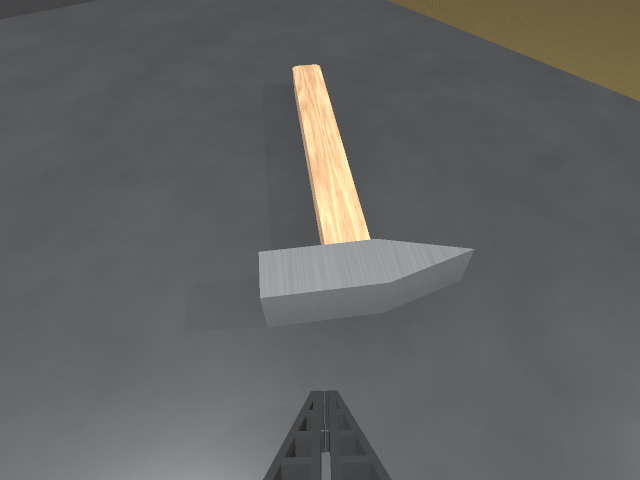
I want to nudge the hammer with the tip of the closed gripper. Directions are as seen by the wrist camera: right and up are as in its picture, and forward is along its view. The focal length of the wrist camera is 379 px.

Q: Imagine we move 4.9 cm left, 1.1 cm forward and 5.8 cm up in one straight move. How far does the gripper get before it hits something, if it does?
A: All the way

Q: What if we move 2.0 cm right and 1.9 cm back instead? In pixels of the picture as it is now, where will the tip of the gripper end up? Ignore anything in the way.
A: [379, 421]

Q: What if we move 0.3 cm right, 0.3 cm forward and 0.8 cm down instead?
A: [331, 416]
